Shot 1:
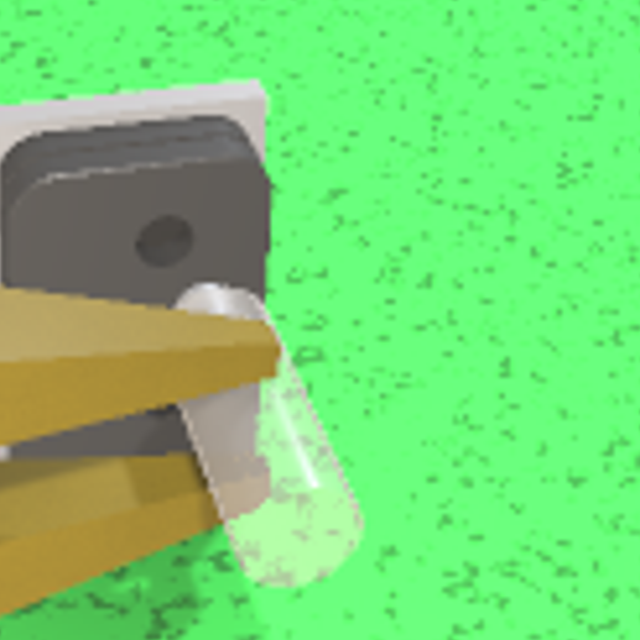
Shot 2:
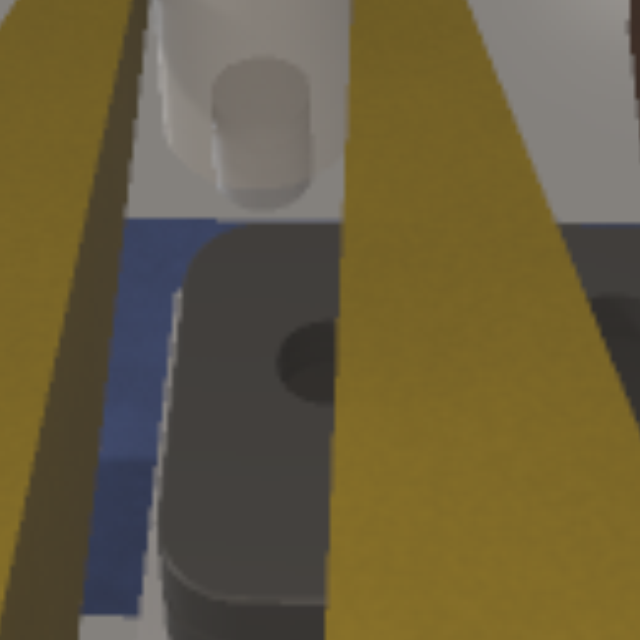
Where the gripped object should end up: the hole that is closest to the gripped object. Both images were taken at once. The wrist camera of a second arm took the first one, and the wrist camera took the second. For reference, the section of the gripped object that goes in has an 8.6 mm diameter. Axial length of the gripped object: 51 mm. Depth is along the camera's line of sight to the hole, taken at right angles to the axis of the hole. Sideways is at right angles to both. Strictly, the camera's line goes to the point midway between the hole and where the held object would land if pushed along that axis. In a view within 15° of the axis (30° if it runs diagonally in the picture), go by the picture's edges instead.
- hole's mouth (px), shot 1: [165, 241]
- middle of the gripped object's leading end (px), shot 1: [202, 306]
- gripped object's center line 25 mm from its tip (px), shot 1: [247, 411]
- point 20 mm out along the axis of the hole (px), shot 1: [195, 314]
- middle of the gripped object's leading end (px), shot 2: [264, 176]
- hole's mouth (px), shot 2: [327, 361]
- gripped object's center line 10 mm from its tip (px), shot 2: [260, 93]
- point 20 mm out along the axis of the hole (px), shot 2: [323, 213]
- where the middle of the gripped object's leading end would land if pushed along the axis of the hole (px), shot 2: [273, 364]
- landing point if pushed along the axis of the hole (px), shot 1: [164, 215]
